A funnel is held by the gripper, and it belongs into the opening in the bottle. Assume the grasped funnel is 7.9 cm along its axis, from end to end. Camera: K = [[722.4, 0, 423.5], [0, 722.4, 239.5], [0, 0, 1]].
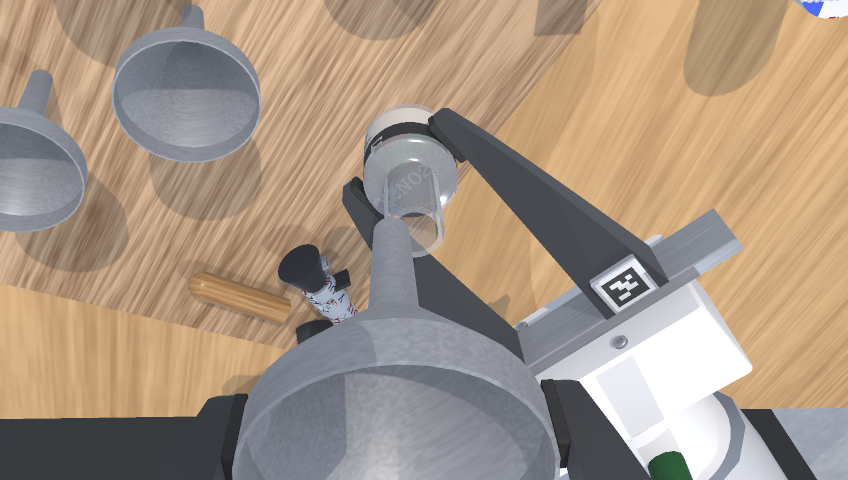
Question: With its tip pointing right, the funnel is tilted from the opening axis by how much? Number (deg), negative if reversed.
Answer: 0
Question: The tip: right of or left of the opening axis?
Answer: left
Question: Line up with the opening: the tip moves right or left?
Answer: right
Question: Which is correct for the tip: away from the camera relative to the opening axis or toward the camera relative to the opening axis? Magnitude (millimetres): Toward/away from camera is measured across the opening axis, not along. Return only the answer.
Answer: 4 mm toward
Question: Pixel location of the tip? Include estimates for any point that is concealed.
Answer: (391, 232)
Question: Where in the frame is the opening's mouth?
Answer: (414, 232)
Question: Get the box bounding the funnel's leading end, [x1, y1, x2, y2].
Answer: [373, 217, 409, 247]
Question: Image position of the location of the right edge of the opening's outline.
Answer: (438, 231)
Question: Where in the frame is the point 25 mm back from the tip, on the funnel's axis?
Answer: (393, 290)
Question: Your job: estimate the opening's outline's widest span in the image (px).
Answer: 47
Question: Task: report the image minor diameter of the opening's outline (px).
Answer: 39
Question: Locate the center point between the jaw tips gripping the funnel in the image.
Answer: (395, 398)
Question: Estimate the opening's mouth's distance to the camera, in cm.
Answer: 19.6 cm
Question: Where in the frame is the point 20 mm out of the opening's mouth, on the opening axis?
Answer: (418, 275)
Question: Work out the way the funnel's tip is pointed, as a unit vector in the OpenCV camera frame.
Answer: [-0.05, -0.55, 0.84]
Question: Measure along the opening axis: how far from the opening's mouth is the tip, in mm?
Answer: 6 mm
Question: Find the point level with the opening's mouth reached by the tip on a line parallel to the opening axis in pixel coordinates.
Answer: (391, 221)
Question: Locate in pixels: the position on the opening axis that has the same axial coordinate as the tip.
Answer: (415, 243)
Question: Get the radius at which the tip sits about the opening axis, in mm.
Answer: 7
